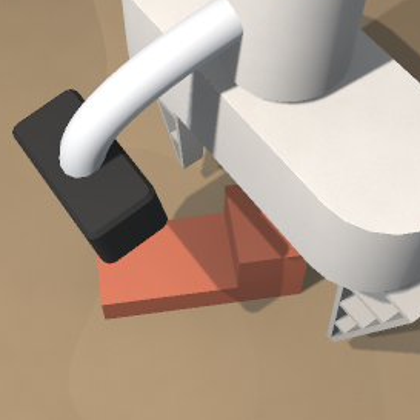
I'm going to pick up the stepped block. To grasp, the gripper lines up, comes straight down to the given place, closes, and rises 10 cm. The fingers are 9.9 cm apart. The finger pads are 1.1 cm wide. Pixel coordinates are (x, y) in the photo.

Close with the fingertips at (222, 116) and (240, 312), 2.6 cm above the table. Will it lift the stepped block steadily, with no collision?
Yes.
